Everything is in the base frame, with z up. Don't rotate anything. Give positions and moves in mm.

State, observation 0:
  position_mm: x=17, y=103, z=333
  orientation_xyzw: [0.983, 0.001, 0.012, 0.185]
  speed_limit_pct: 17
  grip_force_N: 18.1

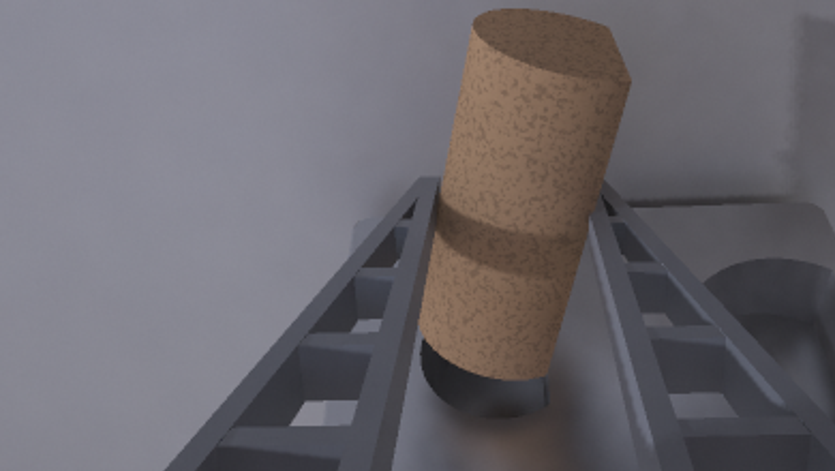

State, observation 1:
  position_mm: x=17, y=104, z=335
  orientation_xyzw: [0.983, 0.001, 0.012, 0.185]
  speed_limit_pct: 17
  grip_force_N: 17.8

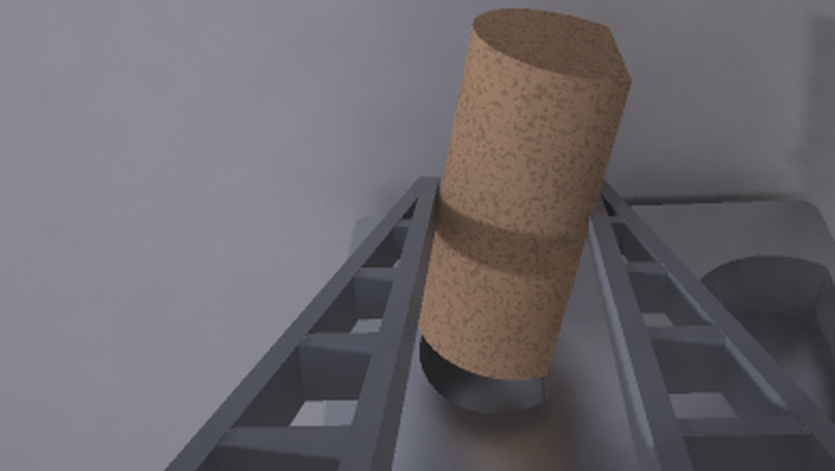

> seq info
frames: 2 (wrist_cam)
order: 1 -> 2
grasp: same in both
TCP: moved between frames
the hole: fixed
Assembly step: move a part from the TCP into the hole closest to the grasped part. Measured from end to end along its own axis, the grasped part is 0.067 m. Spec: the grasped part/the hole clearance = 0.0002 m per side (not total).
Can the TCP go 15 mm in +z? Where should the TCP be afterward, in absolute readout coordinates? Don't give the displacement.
x=17, y=104, z=350

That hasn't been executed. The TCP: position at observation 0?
x=17, y=103, z=333
